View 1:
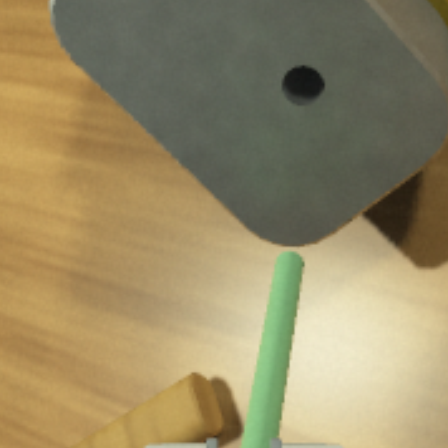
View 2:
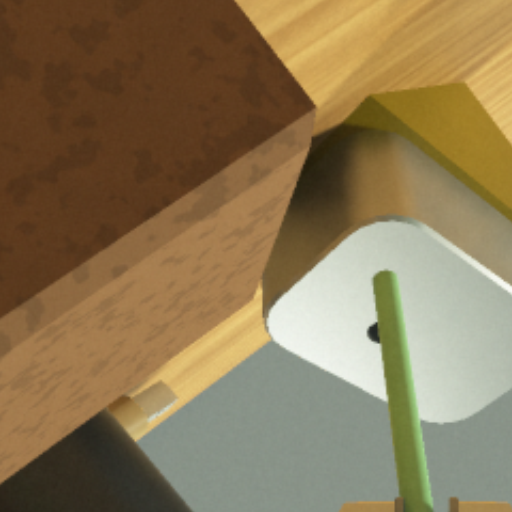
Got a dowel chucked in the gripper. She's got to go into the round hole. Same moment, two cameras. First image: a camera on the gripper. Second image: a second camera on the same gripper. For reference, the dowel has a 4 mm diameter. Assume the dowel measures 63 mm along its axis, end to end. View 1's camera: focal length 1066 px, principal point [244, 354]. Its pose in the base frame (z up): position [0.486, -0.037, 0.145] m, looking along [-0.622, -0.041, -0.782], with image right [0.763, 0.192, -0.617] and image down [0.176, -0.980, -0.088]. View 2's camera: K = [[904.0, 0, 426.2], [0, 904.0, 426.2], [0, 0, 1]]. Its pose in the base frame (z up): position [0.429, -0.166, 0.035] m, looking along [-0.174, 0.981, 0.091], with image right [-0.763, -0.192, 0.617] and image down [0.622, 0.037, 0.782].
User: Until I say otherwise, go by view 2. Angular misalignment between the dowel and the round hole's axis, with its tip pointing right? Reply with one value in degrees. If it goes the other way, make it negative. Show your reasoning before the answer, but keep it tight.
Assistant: Tip at [385, 278]
30 mm back along its center line: [406, 432]
If it were straight, that would be at [408, 432]
The difference has a component of 2.3 px left
At about 7.44 px/mm, that's 2.3 / 7.44 = 0.3 mm
Its tail end leans asin(0.3 / 30) = 1° that way, so its tip points right
Answer: 1

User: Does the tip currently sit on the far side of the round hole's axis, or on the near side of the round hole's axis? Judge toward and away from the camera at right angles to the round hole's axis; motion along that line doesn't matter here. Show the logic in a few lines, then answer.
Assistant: View 2: tip at [385, 278], round hole at [382, 332]
View 1: tip at [290, 262], round hole at [303, 86]
Let g be the gap along the axis, d the offset away from view 2's camera, and s the offset to the right in view 2
s ≈ 1.7 mm
In view 2 it looks -8.1 mm out along the axis: 0.73 g + 0.69 d = -8.1
In view 1 it looks 23.7 mm out along the axis: 0.41 g - 0.89 d + 0.22 s = 23.7
Solving: g = 9.5 mm, d = -21.8 mm
Answer: Near side
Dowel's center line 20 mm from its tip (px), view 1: [275, 348]
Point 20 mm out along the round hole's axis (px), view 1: [288, 154]
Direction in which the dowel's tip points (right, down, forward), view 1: [0.12, -0.61, 0.79]
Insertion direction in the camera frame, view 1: [0.13, -0.61, 0.78]
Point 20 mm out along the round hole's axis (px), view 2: [395, 419]
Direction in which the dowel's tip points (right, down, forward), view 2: [-0.12, -0.79, 0.60]
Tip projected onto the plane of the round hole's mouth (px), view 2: [378, 237]
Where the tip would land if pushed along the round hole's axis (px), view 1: [296, 227]
